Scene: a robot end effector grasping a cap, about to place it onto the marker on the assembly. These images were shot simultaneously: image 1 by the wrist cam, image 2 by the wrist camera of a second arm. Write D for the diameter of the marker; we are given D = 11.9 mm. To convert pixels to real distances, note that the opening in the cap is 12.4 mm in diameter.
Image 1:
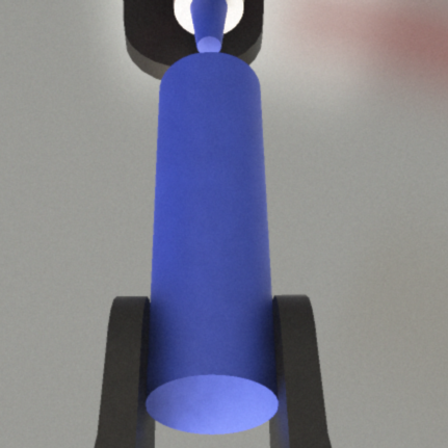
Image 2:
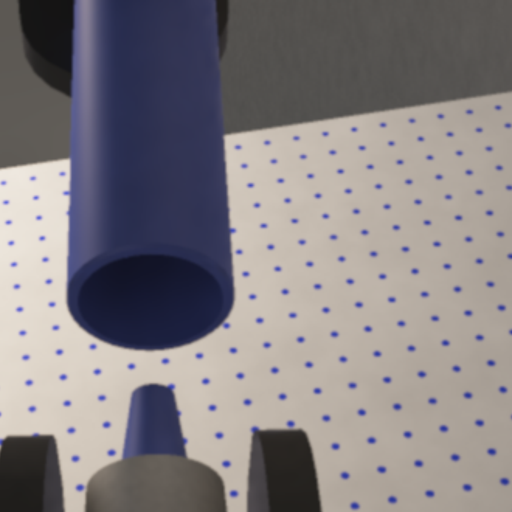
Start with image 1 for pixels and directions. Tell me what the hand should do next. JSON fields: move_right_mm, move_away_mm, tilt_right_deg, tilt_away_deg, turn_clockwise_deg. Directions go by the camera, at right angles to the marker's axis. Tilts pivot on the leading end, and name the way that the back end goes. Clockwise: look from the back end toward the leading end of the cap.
{"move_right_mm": 0.0, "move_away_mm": 0.0, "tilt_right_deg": 0, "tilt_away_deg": 0, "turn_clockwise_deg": 0}
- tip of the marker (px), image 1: (209, 46)
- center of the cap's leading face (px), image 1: (209, 91)
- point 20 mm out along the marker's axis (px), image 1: (210, 143)
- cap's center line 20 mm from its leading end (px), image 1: (210, 197)
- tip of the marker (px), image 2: (152, 395)
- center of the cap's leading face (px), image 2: (150, 302)
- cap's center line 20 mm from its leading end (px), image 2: (147, 136)
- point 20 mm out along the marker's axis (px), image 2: (148, 212)
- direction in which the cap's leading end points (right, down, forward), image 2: [0.00, 0.83, -0.55]
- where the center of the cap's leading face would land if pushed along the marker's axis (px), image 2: (152, 395)
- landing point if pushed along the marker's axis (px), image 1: (209, 46)
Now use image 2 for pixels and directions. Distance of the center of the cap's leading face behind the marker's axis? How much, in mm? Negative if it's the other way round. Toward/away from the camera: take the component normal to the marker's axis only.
0
